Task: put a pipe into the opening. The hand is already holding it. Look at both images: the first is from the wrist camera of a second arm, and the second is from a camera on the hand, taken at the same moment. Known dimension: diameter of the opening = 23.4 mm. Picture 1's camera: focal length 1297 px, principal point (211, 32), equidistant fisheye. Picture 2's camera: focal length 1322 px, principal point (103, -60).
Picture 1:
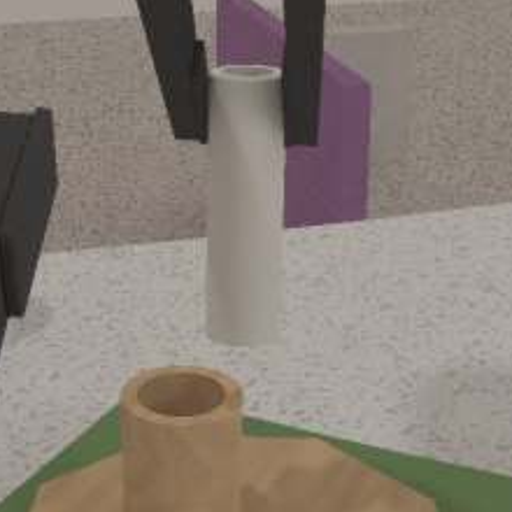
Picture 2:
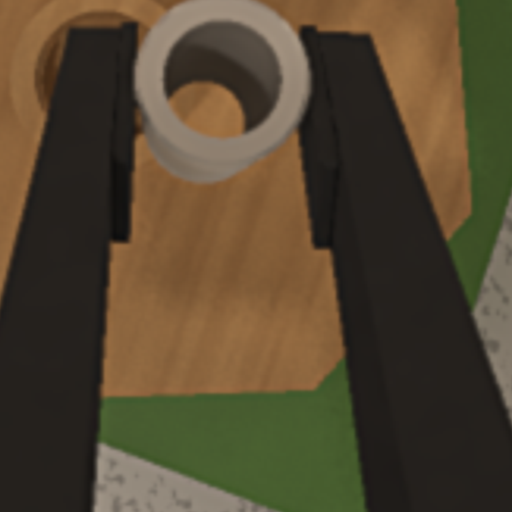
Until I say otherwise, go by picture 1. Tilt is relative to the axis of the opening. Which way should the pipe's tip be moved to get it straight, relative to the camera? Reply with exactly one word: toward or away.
away
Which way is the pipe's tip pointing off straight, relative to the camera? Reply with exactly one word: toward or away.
toward
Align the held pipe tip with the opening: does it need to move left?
Yes
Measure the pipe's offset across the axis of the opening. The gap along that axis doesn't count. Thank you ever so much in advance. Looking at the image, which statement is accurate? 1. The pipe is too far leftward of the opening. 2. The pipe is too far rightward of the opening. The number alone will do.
2
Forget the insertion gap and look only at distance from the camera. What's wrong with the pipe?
Too close to the camera.
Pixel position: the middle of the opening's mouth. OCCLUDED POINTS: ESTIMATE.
(181, 394)
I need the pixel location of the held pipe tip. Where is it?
(242, 333)
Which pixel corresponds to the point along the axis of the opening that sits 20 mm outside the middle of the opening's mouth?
(181, 325)
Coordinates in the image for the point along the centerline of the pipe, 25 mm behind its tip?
(244, 236)
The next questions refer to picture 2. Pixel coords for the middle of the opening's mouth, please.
(102, 78)
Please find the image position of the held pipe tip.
(203, 122)
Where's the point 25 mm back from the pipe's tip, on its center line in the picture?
(208, 109)
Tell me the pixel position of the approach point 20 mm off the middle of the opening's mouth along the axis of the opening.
(97, 76)
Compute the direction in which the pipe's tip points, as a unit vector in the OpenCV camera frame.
[0.04, 0.21, 0.98]
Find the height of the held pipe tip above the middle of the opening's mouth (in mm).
22.6
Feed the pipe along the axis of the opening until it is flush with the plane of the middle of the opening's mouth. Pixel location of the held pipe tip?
(198, 120)
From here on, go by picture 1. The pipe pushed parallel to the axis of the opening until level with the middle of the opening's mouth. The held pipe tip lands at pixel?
(241, 411)
